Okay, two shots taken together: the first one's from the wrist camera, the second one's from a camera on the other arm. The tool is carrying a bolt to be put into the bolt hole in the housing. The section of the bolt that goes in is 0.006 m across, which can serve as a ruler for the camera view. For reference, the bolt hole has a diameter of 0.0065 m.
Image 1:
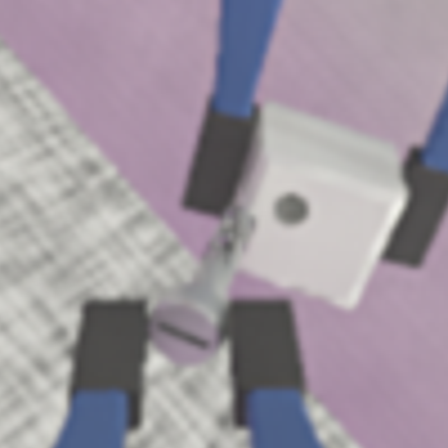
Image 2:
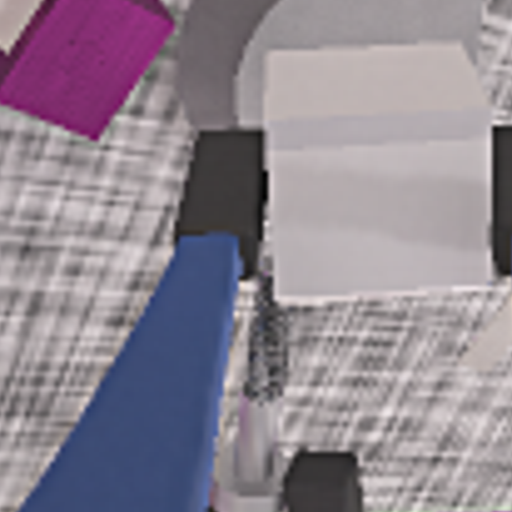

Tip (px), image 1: (240,219)
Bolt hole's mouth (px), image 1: (290,210)
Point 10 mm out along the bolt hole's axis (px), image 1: (291,237)
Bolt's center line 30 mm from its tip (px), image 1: (197,307)
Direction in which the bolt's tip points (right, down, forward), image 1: [0.24, -0.43, 0.87]
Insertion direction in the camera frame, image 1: [0.07, -0.45, 0.89]
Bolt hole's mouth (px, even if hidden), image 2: (340,272)
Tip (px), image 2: (280,264)
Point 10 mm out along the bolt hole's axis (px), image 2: (342,341)
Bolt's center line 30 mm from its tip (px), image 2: (254,451)
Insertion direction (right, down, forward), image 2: [-0.02, -0.95, -0.30]
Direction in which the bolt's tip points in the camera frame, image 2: [0.16, -0.93, -0.33]
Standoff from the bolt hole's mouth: 1 mm
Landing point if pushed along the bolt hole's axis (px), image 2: (280,259)
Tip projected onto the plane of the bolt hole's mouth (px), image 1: (241,218)

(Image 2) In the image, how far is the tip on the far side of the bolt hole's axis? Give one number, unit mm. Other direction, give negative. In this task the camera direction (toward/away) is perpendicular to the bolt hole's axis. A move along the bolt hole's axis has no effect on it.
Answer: 4

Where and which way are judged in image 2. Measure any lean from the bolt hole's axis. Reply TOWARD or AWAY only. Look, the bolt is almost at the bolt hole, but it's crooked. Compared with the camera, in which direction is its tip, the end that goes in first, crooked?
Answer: TOWARD

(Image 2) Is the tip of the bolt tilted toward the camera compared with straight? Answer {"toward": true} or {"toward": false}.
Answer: {"toward": true}

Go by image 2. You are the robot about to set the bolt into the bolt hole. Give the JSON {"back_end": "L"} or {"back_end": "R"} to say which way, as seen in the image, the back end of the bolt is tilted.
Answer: {"back_end": "L"}
